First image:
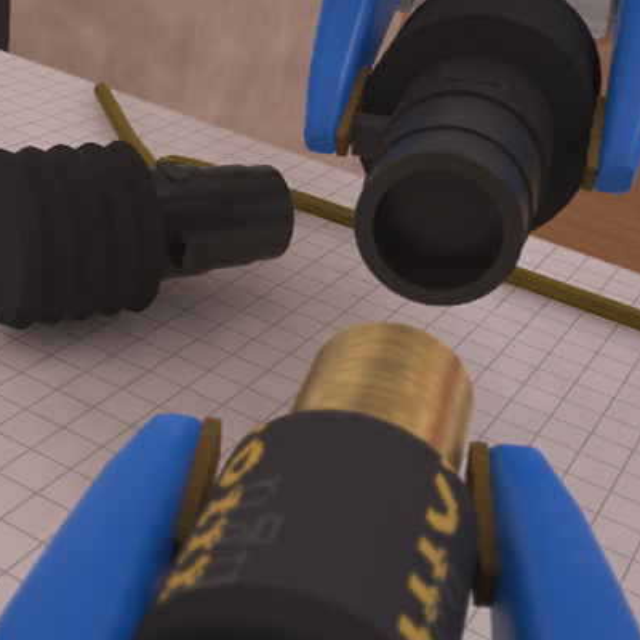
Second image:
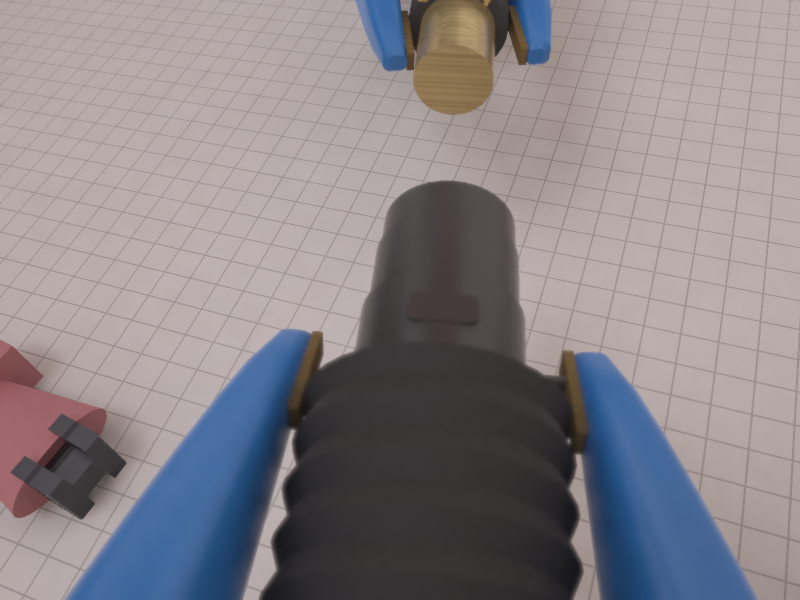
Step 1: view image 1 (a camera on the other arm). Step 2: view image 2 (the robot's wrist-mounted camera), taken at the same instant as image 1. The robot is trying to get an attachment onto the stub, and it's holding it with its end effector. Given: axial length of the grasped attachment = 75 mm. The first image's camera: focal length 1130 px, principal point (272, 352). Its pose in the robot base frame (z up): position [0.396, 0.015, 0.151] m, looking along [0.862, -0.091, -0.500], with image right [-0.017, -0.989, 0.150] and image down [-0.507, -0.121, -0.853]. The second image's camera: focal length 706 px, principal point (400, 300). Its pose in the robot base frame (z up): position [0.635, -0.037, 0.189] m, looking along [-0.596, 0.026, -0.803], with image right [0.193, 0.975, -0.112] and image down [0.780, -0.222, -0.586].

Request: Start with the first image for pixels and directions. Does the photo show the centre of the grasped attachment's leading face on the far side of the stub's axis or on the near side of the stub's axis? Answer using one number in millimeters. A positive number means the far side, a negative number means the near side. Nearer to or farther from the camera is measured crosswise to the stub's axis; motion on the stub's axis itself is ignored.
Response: 1

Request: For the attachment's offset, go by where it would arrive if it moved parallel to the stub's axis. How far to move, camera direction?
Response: 1 mm toward the camera.
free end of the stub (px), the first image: (389, 395)
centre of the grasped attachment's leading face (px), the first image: (436, 231)
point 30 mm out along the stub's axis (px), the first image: (431, 275)
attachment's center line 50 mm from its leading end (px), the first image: (478, 119)
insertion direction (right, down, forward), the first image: [-0.27, 0.50, -0.83]
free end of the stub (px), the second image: (453, 81)
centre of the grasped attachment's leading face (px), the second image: (449, 228)
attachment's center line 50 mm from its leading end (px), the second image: (431, 472)
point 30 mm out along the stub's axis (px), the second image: (445, 167)
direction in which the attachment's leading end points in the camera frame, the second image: [0.10, -0.78, 0.62]
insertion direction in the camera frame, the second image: [0.10, -0.78, 0.62]
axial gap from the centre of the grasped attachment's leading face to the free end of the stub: 46 mm
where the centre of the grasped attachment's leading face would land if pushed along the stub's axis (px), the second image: (459, 85)
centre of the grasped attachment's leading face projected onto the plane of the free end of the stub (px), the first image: (374, 400)

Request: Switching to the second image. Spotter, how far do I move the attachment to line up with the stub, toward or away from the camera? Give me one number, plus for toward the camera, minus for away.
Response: +1 mm

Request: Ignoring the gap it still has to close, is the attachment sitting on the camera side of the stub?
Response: No
